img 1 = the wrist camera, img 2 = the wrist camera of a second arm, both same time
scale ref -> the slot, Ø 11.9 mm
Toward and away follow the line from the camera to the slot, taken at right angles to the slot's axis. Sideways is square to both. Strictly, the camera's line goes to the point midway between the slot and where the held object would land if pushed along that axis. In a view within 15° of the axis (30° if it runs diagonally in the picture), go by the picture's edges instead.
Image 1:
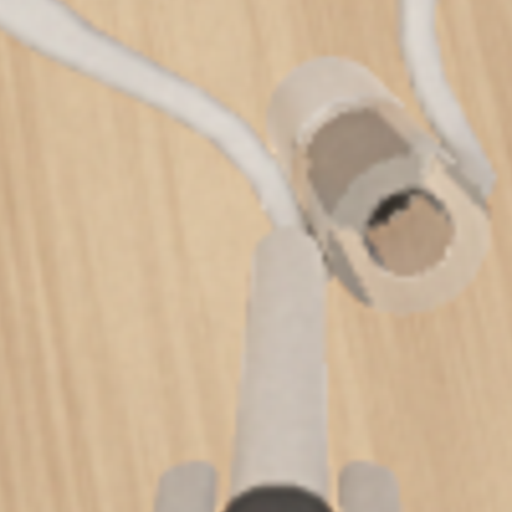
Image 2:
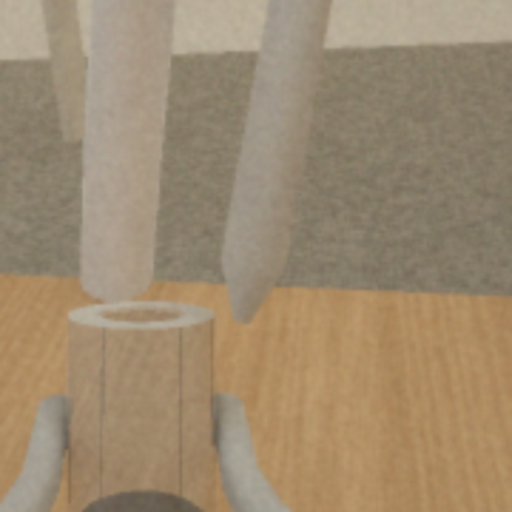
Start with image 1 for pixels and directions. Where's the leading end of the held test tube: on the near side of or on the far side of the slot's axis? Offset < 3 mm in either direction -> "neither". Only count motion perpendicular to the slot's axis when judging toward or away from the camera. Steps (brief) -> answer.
Image 1: tip at (288, 233), slot at (410, 235)
Image 2: tip at (241, 321), slot at (141, 313)
Let g be the gap along the axis, d the offset away from image 1's camera, and s the offset to the right in image 1
s ≈ -13.6 mm
In image 1 it looks -9.1 mm out along the axis: 0.42 g + 0.9 d + 0.09 s = -9.1
In image 2 it looks -1.2 mm out along the axis: 0.98 g + 0.18 d - 0.01 s = -1.2
Solving: g = 0.3 mm, d = -8.9 mm
Answer: Near side
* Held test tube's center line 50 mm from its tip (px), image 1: (280, 470)
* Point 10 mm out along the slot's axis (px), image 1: (429, 263)
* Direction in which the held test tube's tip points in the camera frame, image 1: [-0.04, -0.26, 0.97]
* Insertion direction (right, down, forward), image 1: [-0.20, -0.17, 0.96]
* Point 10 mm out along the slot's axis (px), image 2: (141, 246)
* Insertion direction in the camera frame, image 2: [0.00, 1.00, -0.05]
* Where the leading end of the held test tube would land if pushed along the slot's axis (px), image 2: (241, 324)
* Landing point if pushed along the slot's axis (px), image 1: (287, 233)
